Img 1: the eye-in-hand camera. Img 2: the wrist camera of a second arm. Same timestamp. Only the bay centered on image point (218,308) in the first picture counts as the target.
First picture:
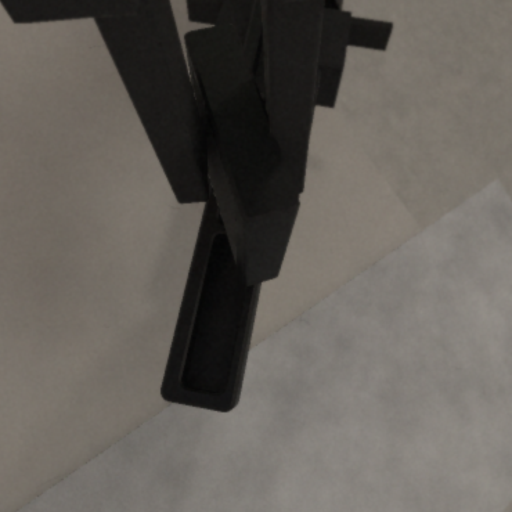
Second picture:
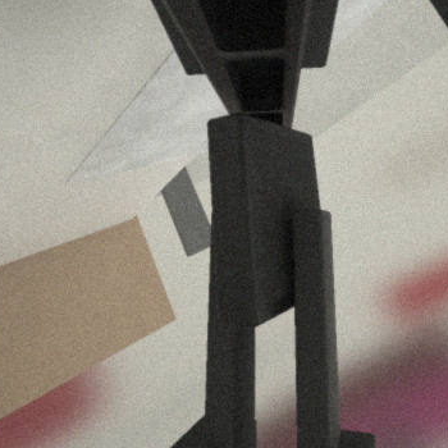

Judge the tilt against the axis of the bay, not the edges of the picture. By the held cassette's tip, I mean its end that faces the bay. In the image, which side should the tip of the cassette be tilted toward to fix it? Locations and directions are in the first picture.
Right
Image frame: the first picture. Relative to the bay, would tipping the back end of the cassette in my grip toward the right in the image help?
No
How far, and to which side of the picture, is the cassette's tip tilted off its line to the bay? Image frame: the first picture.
3.0° to the left
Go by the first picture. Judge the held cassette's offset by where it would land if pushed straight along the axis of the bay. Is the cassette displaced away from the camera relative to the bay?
Yes
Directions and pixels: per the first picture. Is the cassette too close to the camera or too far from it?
Too far
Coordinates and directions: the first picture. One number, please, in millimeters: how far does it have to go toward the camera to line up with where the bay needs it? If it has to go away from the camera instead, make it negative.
+34 mm
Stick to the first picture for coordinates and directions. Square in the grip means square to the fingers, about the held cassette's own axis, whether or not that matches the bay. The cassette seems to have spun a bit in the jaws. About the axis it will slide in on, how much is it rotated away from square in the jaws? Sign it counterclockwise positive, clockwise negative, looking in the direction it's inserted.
12.7°
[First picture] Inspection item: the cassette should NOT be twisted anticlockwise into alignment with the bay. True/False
True
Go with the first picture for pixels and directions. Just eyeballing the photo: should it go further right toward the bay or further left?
It should go further left.
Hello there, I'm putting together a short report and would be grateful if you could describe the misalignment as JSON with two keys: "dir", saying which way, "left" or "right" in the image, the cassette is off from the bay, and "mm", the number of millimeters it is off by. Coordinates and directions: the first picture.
{"dir": "right", "mm": 17}
